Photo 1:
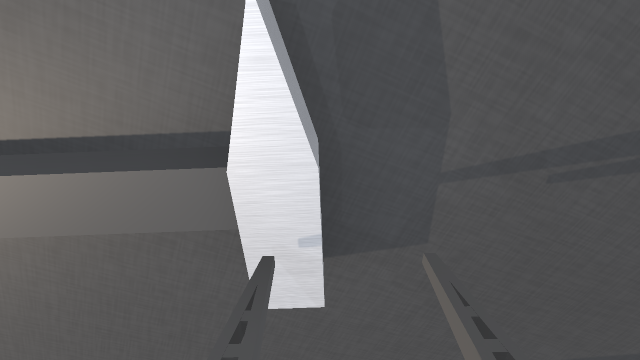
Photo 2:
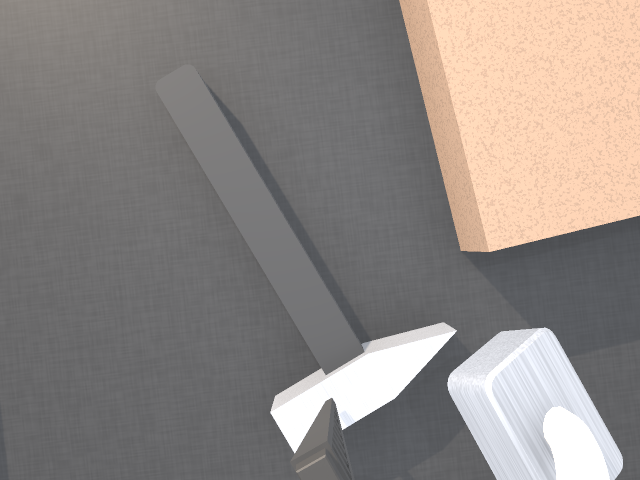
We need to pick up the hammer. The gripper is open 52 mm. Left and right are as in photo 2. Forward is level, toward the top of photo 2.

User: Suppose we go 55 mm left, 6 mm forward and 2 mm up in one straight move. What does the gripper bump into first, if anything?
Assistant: Nothing
